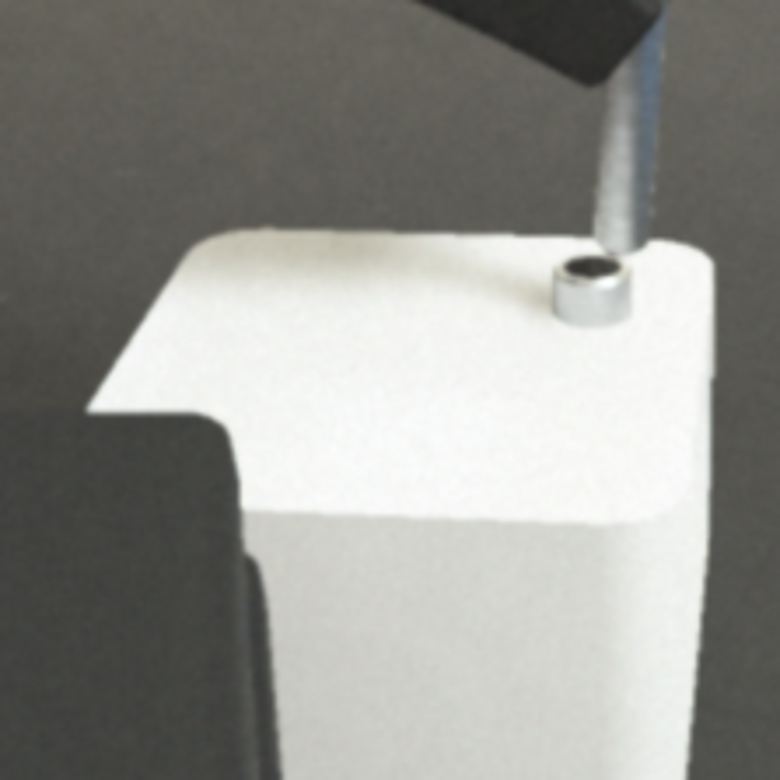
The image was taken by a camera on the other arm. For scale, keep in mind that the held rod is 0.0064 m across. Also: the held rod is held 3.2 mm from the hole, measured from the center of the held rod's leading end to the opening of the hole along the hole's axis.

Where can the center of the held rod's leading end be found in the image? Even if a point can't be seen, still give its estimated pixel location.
(620, 248)

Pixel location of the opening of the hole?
(592, 267)

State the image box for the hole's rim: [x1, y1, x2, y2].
[563, 255, 622, 279]

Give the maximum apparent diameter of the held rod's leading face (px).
37 px

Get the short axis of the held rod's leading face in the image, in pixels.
17 px

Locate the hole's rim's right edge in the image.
(622, 267)

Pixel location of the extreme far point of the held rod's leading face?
(620, 239)

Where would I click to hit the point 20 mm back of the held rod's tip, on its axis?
(632, 87)

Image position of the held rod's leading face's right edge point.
(639, 249)

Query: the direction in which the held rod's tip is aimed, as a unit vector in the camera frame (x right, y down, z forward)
[-0.06, 0.87, 0.49]

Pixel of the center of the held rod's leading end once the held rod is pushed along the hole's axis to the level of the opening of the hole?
(621, 274)

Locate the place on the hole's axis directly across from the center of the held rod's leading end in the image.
(592, 241)

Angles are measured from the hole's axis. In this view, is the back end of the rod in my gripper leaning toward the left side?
No

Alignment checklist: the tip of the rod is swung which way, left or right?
left

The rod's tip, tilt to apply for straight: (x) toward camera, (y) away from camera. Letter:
x

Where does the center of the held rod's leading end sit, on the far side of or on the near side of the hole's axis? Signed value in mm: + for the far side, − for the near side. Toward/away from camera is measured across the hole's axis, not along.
-2

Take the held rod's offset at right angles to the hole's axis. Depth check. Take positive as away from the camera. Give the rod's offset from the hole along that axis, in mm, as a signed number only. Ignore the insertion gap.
-2
